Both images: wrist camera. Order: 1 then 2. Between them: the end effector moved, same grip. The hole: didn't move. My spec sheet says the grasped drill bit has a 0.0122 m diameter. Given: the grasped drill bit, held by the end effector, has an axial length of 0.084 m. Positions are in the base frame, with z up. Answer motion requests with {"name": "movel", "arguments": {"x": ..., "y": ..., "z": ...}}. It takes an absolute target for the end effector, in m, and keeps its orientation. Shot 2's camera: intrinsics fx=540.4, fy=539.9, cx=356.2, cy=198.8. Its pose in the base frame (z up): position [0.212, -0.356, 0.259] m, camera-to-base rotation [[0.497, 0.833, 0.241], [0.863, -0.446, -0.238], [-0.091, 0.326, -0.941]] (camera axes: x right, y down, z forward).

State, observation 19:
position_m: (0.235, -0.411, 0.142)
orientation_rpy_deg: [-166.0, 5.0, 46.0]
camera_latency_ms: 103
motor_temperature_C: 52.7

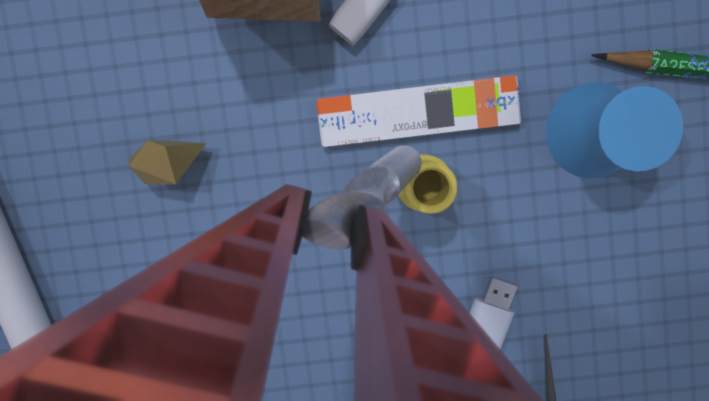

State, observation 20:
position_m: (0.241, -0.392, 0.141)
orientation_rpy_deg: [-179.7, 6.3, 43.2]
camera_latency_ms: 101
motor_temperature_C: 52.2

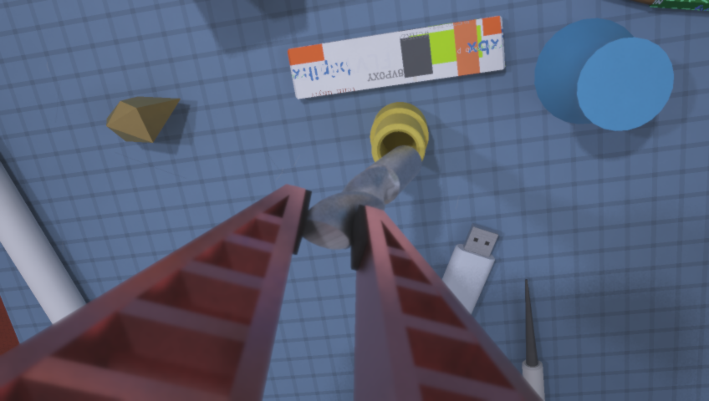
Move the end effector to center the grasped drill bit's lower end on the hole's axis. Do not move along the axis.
{"name": "movel", "arguments": {"x": 0.238, "y": -0.393, "z": 0.141}}
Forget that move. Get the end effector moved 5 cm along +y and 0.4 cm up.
{"name": "movel", "arguments": {"x": 0.241, "y": -0.342, "z": 0.145}}
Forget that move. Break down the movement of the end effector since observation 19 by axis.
(0.006, 0.019, -0.001)
